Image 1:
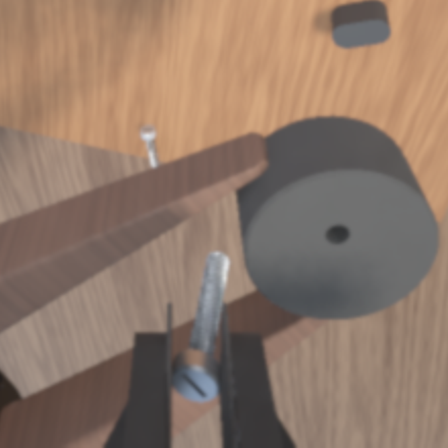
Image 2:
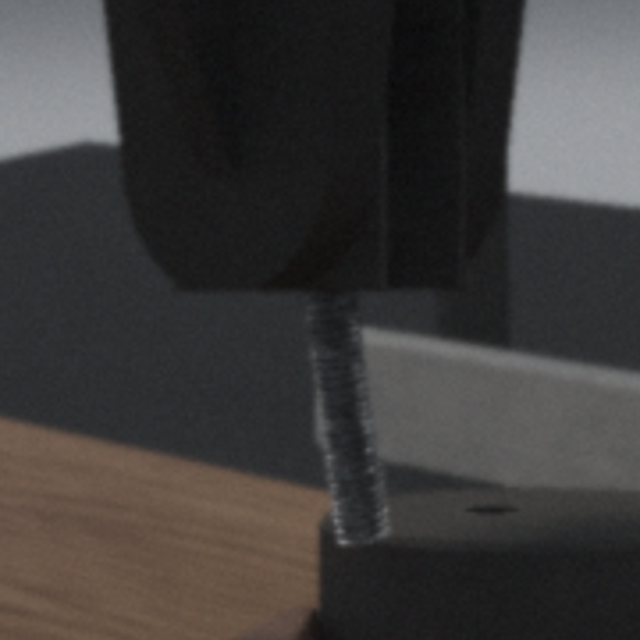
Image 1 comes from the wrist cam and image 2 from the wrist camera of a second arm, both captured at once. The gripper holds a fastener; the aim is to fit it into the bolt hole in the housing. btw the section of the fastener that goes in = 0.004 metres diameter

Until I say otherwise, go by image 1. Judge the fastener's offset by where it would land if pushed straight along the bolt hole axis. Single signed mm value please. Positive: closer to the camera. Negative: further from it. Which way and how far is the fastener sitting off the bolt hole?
-1.0

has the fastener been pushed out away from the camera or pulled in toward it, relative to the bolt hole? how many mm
pushed out away from the camera, 1.0 mm

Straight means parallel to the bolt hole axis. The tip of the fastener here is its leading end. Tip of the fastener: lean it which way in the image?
Left

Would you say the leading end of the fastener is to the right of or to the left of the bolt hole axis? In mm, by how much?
21.6 mm left

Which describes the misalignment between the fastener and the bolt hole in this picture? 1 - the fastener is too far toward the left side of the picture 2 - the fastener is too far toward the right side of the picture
1
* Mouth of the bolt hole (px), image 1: x=337, y=234
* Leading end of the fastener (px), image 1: x=218, y=259
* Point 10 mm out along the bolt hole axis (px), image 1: x=351, y=282
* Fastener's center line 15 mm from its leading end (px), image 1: x=203, y=335
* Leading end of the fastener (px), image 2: x=363, y=538
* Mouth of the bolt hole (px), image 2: x=491, y=509
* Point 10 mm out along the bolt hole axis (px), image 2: x=491, y=386
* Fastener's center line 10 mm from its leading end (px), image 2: x=345, y=402
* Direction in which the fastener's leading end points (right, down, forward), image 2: [0.12, 0.98, 0.15]
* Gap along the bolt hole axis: 0.5 mm
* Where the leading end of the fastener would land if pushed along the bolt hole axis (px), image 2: x=363, y=545
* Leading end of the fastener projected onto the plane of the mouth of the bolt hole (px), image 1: x=218, y=257
